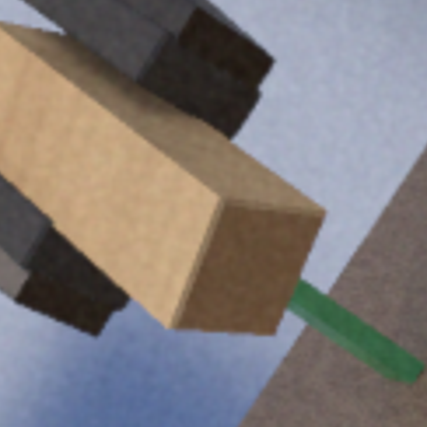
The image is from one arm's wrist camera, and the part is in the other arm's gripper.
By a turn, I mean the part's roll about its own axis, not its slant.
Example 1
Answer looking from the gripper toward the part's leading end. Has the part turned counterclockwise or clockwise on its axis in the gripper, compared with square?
Clockwise
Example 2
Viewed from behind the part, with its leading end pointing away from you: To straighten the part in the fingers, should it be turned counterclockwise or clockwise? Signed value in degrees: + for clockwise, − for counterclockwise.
-16
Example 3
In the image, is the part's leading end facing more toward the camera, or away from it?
Toward
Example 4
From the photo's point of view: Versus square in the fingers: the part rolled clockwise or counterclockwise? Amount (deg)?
Counterclockwise, 16°
